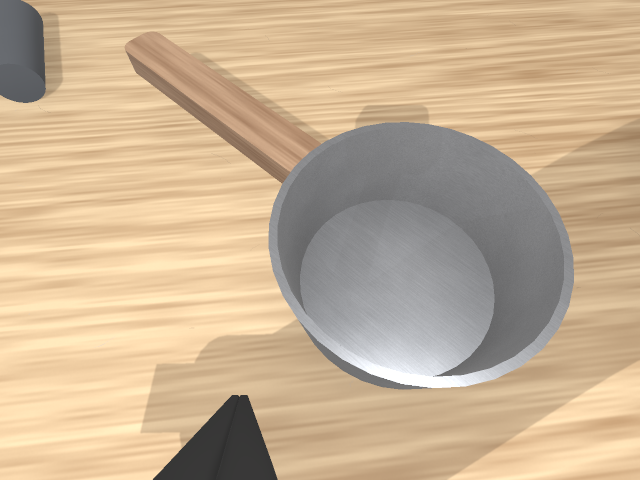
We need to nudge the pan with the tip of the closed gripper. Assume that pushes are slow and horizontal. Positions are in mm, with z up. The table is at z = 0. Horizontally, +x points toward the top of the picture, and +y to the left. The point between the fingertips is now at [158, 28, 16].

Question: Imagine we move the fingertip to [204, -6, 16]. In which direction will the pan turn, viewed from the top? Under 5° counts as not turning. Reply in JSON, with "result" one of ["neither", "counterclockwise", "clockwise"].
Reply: {"result": "neither"}

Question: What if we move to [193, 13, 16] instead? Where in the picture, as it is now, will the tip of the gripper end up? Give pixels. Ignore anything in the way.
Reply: [281, 322]

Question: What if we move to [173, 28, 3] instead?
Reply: [249, 374]

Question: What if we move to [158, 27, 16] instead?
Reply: [243, 409]

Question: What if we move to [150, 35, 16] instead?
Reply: [220, 430]
